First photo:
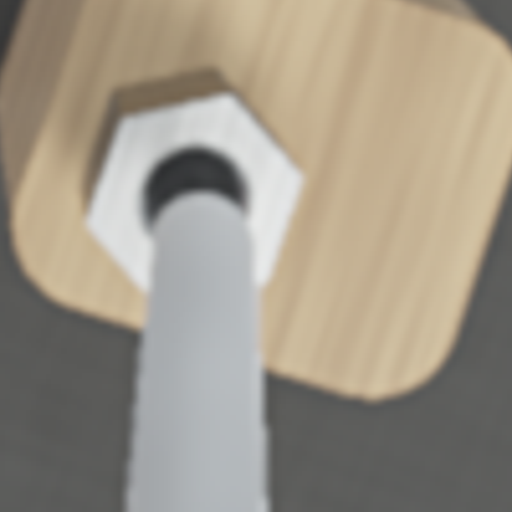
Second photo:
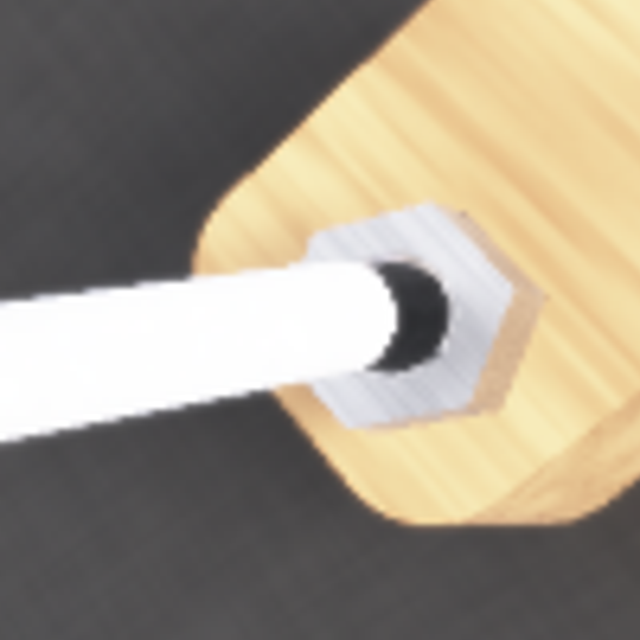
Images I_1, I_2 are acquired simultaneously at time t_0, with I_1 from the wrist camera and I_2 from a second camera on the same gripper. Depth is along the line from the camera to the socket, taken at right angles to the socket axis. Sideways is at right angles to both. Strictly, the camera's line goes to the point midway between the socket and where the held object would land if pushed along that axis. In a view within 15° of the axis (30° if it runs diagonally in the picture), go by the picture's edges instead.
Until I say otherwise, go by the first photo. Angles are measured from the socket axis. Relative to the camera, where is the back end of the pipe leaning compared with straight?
Toward the camera
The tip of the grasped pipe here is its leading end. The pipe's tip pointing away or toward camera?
away
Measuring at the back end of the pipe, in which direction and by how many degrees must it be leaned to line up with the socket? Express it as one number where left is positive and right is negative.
-10°
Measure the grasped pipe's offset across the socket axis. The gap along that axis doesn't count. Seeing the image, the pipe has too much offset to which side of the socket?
The left
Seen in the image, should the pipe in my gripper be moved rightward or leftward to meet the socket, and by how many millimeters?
Rightward, 0.8 mm
